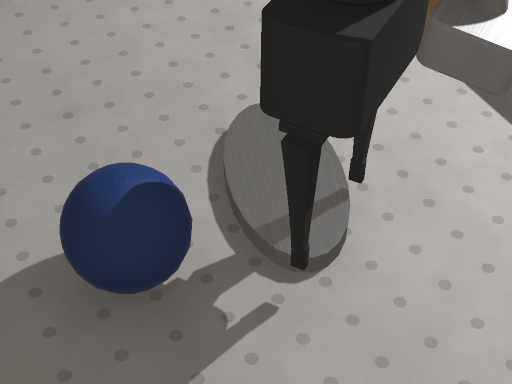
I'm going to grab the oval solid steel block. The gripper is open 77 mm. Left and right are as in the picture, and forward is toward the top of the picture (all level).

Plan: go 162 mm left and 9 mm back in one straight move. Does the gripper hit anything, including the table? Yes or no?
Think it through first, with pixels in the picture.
Path of the gripper's tip: [329, 219] to [55, 227]
Height above the table: 20 mm to 20 mm
After 59 mm, a finger hits the ball at [183, 248].
Answer: Yes
